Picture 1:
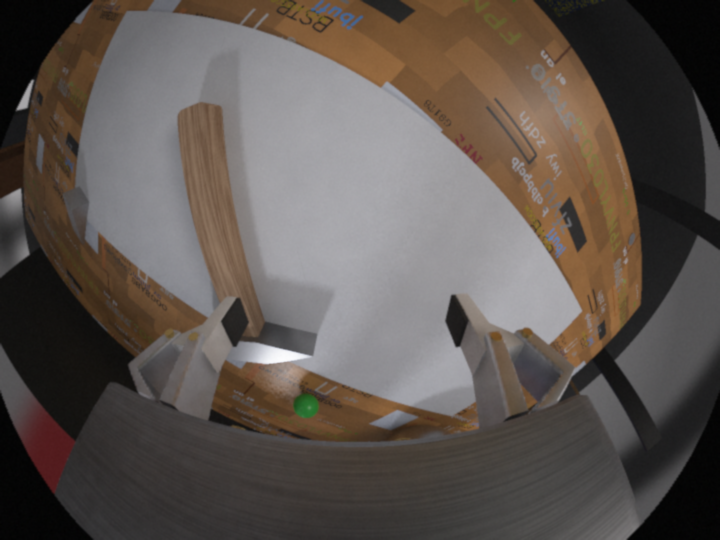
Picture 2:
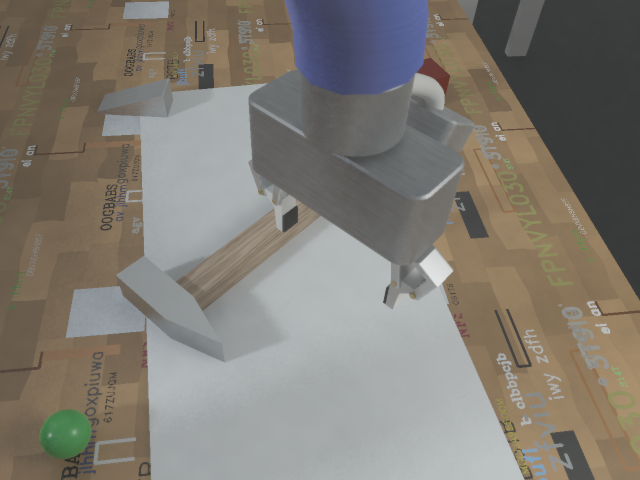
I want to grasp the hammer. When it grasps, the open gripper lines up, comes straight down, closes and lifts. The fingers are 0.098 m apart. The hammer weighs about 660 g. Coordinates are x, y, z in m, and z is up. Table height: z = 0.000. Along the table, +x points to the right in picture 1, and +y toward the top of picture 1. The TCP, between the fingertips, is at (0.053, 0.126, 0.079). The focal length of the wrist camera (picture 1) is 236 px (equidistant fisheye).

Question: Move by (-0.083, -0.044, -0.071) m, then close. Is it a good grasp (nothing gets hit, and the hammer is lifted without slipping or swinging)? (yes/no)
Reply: no

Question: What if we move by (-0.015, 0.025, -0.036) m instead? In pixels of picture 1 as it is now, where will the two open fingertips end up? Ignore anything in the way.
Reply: (238, 237) and (409, 231)

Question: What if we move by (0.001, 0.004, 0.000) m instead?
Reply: (243, 303) and (450, 300)
